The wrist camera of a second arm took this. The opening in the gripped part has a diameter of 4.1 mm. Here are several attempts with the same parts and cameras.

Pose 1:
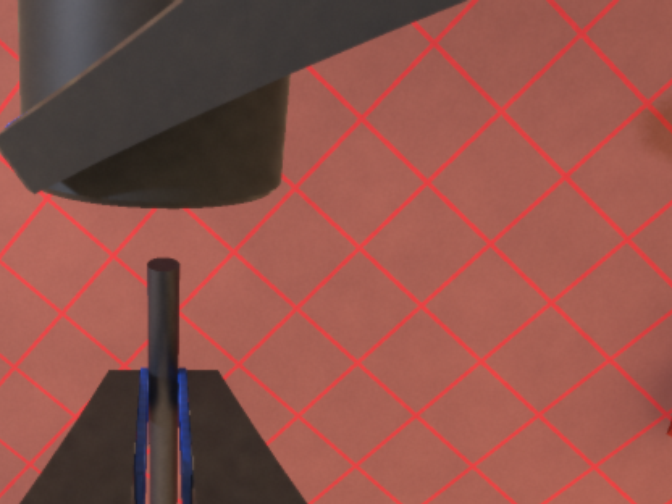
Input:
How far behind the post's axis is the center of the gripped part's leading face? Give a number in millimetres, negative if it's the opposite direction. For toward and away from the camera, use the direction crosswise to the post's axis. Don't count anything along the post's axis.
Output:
-2.4

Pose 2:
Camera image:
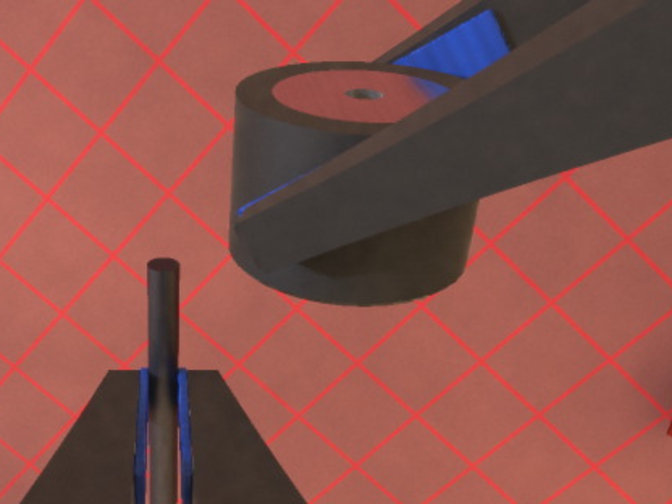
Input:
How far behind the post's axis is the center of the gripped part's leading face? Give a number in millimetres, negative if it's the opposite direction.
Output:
4.7

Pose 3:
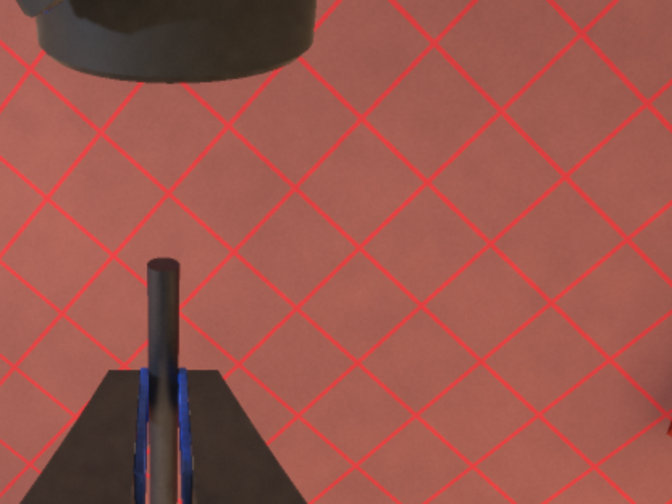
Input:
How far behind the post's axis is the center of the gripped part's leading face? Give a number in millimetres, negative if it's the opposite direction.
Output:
-0.3
